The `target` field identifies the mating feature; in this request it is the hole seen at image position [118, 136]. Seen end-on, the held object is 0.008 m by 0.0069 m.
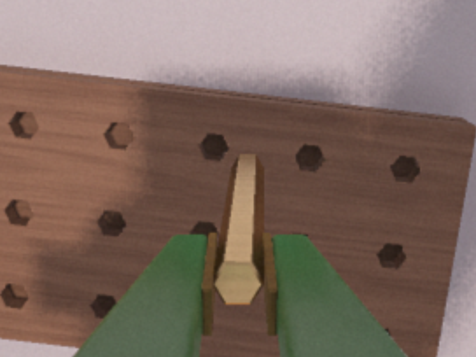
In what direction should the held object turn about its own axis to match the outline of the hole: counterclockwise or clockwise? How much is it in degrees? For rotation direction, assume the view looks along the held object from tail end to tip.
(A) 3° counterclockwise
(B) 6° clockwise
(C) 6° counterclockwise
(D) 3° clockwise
B
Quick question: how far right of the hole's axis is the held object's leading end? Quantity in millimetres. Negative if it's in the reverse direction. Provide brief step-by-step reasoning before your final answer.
Tip at [247, 167], hole at [118, 136]
Gap along the axis ≈ 25.0 mm
Pushed straight in, it lands at [249, 147]
Its miss has a component of 131.0 px right
Scale that way ≈ 3.62 px/mm
Offset = 131.0 / 3.62 = 36.2 mm
Final answer: +36.2
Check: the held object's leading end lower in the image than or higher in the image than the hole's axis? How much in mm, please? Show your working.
Tip at [247, 167], hole at [118, 136]
Gap along the axis ≈ 25.0 mm
Pushed straight in, it lands at [249, 147]
Its miss has a component of 10.3 px down in the image
Scale that way ≈ 3.57 px/mm
Offset = 10.3 / 3.57 = 2.9 mm
Final answer: 2.9 mm lower
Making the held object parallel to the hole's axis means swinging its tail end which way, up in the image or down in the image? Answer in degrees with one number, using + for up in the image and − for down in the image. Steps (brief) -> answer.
Tip at [247, 167]
50 mm back along its center line: [241, 235]
If it were straight, that would be at [241, 229]
The difference has a component of 6.1 px down in the image
At about 5.43 px/mm, that's 6.1 / 5.43 = 1.1 mm
Its tail end leans asin(1.1 / 50) = 1° that way, so its tip points up in the image
Final answer: +1
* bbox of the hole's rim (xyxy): [104, 122, 132, 149]
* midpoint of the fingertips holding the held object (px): [239, 252]
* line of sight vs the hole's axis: 15°
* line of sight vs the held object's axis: 14°
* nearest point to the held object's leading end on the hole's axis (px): [98, 154]
